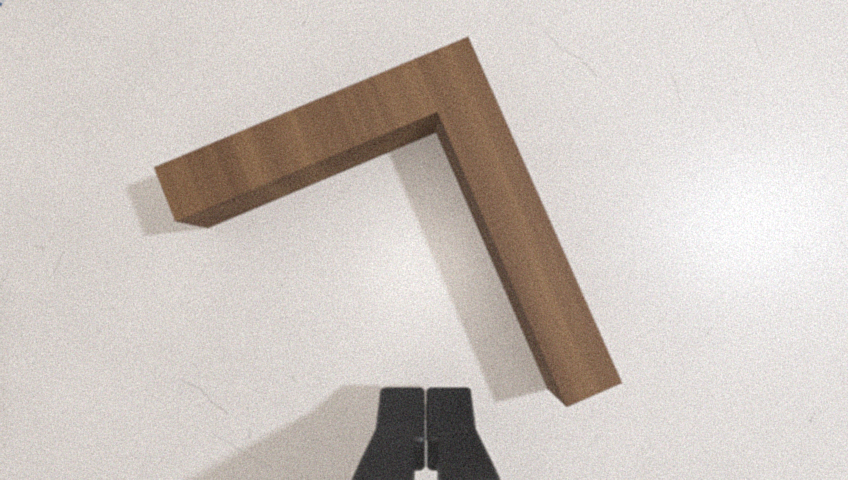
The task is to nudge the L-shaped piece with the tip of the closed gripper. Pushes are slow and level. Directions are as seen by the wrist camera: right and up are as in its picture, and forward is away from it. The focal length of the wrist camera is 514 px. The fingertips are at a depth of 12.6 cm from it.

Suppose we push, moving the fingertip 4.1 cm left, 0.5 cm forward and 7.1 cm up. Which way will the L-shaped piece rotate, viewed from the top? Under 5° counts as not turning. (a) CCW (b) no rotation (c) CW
c

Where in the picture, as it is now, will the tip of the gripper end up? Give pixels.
[263, 116]

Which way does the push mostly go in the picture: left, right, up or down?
up

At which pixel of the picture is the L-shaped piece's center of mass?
[421, 190]

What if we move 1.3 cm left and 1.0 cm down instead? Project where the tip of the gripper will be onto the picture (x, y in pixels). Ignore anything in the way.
[370, 441]
